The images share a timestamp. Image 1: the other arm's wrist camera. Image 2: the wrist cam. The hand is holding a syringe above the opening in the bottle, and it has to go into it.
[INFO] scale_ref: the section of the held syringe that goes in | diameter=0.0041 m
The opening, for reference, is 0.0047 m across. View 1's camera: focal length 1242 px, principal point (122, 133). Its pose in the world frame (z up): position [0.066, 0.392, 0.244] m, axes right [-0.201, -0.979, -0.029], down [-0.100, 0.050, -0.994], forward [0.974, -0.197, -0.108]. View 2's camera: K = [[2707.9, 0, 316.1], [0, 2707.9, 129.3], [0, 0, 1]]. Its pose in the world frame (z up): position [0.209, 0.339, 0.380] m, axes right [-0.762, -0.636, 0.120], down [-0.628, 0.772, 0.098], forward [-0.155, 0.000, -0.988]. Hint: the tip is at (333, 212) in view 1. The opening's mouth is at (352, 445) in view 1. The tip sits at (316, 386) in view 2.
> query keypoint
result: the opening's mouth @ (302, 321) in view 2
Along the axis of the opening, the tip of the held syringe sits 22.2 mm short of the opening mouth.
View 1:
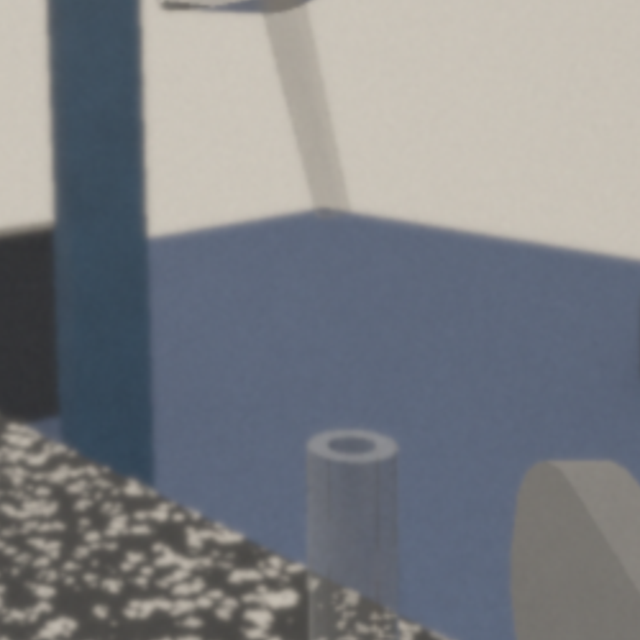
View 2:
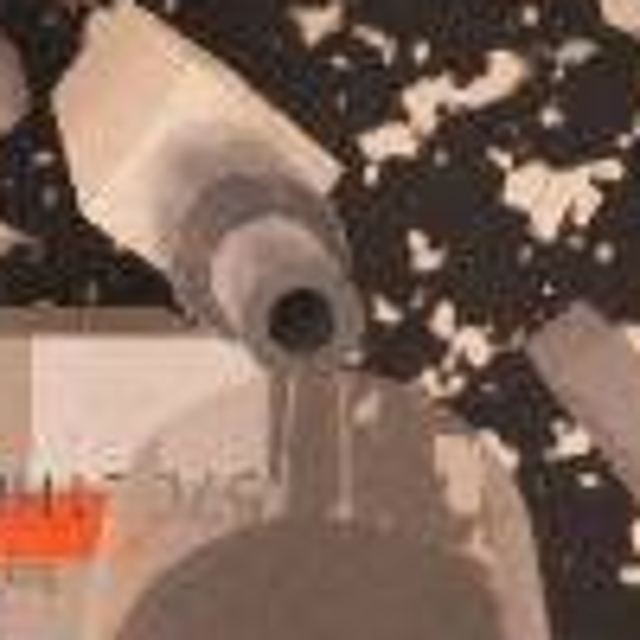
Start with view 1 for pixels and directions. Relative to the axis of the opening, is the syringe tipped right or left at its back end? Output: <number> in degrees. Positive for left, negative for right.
12

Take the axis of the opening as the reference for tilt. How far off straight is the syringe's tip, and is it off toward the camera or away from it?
8°, away from the camera

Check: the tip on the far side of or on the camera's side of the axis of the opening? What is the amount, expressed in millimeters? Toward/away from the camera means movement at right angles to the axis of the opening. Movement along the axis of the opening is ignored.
0.8 mm to the far side
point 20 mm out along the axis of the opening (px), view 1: (350, 237)
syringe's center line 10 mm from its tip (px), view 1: (309, 111)
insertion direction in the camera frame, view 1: [0.03, 0.99, 0.11]
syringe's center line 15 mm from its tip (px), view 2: (316, 500)
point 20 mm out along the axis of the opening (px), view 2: (340, 378)
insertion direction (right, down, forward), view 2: [-0.12, -0.10, 0.99]
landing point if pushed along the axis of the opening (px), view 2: (276, 322)
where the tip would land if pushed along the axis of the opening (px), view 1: (335, 441)
